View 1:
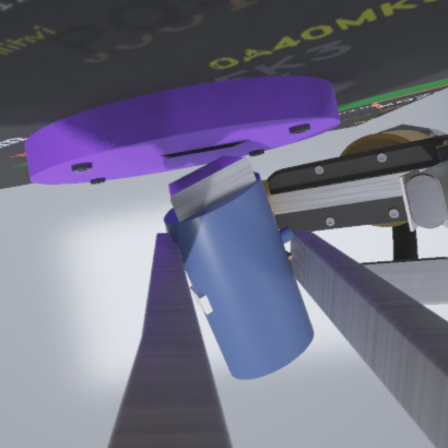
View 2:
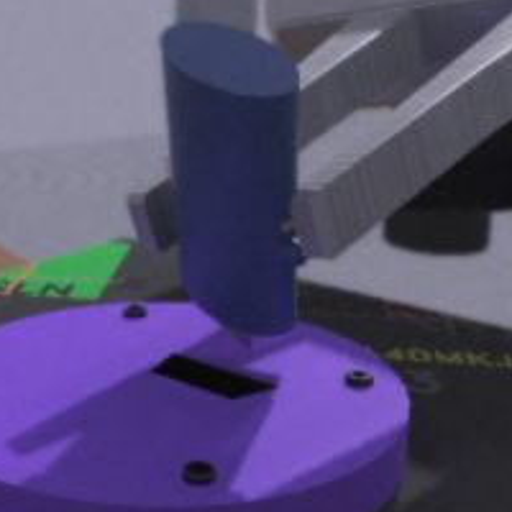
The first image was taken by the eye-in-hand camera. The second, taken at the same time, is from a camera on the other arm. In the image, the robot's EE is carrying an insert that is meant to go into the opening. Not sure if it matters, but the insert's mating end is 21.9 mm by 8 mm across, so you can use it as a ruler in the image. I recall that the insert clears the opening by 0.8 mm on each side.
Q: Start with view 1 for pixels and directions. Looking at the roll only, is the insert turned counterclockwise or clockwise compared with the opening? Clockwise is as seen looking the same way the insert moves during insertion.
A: Clockwise

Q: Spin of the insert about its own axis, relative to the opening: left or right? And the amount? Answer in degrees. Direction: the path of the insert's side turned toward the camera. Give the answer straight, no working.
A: 11° right

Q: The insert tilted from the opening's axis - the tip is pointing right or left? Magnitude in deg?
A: 10° left

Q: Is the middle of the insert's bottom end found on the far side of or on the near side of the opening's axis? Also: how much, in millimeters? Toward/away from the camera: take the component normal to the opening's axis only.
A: 13 mm to the near side

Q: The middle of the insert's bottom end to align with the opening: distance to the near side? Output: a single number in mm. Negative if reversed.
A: -13

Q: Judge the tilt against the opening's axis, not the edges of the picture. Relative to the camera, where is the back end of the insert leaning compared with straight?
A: Away from the camera

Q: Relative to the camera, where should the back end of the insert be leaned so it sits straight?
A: Toward the camera
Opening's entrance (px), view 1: (203, 150)
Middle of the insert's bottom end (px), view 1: (202, 172)
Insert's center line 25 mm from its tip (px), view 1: (234, 255)
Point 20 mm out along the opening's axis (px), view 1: (216, 222)
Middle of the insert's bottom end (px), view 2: (237, 317)
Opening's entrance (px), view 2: (207, 376)
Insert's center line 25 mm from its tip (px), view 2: (233, 218)
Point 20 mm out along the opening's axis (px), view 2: (209, 270)
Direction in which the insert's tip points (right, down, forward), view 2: [0.08, 0.77, 0.63]
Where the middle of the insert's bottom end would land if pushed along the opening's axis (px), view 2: (236, 352)
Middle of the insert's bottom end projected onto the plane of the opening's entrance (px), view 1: (197, 145)
